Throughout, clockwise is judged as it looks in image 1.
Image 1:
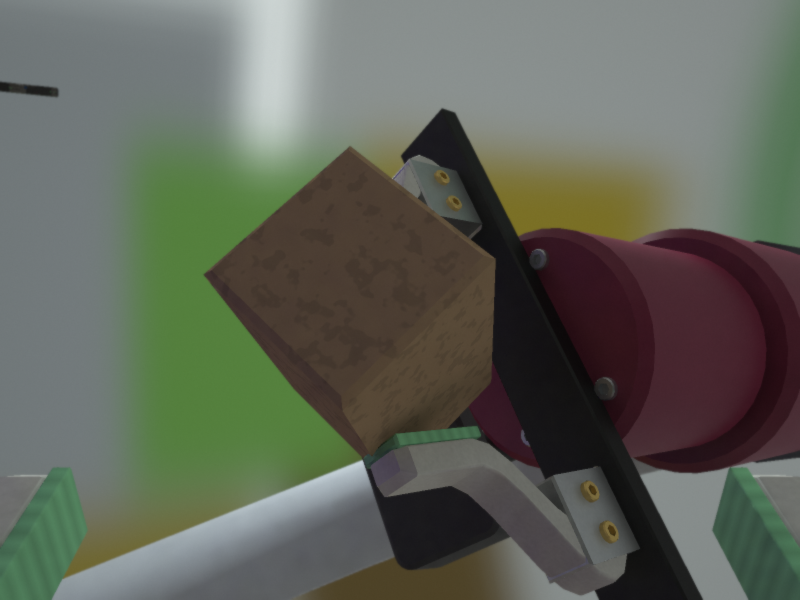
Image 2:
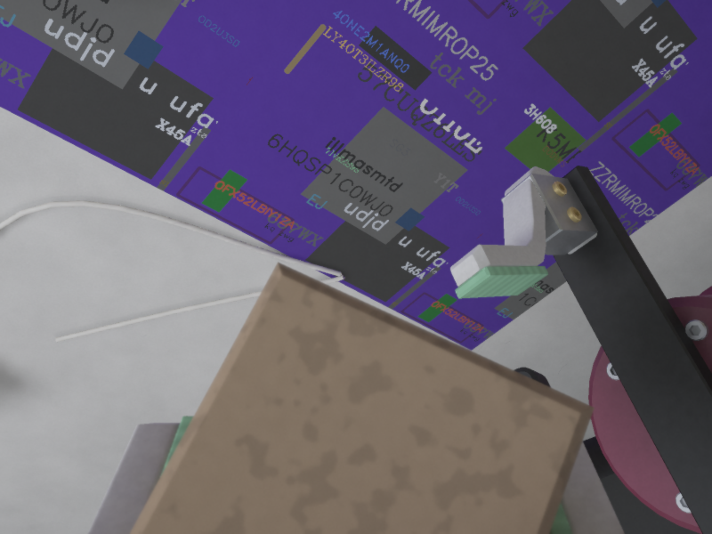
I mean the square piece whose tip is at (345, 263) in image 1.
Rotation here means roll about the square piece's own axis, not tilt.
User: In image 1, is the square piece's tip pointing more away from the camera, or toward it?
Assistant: Toward
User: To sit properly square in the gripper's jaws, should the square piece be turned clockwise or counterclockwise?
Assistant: Clockwise
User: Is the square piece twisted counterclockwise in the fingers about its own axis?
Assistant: Yes
